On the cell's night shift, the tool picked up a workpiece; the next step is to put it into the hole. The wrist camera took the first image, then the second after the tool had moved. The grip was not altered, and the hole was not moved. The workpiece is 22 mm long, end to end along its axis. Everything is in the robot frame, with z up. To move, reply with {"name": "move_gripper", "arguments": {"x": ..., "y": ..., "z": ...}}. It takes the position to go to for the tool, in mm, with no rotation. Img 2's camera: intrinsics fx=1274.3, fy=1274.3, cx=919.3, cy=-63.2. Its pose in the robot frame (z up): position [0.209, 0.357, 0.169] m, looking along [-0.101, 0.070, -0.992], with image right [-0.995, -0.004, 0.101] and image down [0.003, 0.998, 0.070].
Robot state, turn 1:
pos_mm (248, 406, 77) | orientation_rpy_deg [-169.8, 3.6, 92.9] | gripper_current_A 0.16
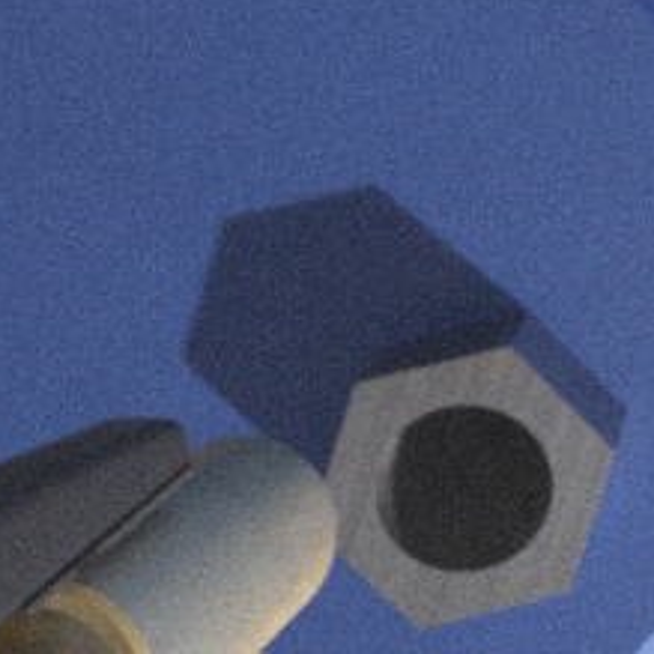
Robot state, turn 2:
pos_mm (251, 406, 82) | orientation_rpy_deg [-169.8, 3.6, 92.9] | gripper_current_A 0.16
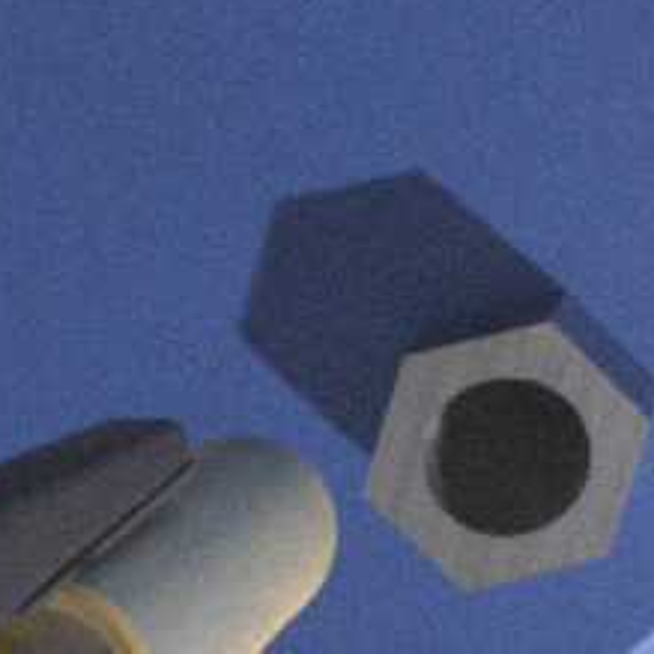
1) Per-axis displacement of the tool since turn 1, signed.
(3, 0, 5)
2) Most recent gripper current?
0.16 A
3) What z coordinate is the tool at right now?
82 mm
